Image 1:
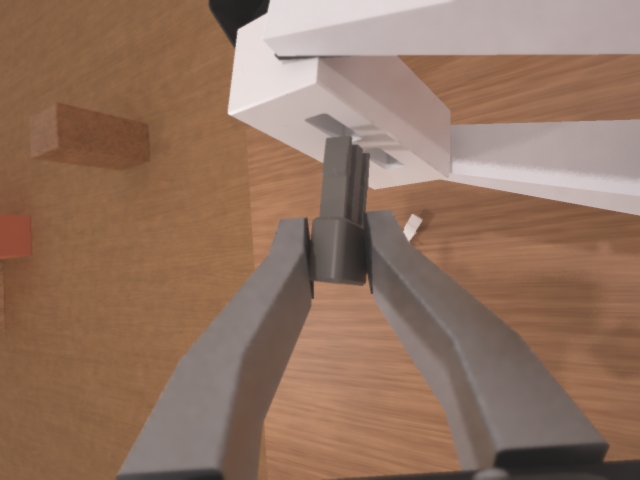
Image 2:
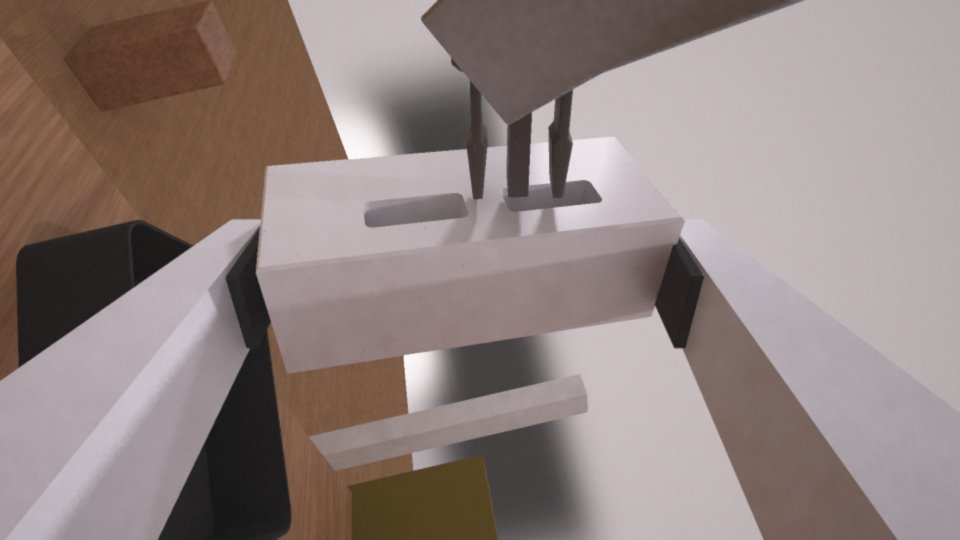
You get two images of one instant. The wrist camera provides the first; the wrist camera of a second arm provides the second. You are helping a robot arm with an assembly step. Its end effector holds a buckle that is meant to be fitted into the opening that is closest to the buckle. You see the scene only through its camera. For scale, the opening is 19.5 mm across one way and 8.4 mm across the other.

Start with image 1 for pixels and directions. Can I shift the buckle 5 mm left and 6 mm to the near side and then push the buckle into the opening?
No. Tilt the buckle's tail end 4 degrees to the near side, pivoting on its leading end. Turn it 13 degrees counterclockwise, as seen from its tail end. Then make that move, and slide it straight in.
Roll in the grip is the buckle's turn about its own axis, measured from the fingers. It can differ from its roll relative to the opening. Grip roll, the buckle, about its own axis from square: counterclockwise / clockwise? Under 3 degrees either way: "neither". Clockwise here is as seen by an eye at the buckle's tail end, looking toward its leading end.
counterclockwise
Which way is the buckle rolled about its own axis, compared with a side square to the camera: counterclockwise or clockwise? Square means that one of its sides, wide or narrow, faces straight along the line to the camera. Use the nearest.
counterclockwise
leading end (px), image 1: (348, 146)
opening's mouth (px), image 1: (334, 129)
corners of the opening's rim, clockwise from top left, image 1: (302, 119), (325, 112), (364, 138), (342, 143)
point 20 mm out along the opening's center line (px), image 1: (330, 193)
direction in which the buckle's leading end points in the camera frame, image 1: [0.09, -0.99, 0.12]
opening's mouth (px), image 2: (551, 195)
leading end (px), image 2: (516, 187)
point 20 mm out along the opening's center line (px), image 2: (565, 100)
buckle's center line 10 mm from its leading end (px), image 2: (518, 140)
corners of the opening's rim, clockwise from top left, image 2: (498, 188), (588, 179), (604, 202), (510, 212)
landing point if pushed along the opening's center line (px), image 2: (515, 199)
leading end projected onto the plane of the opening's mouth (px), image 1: (349, 138)
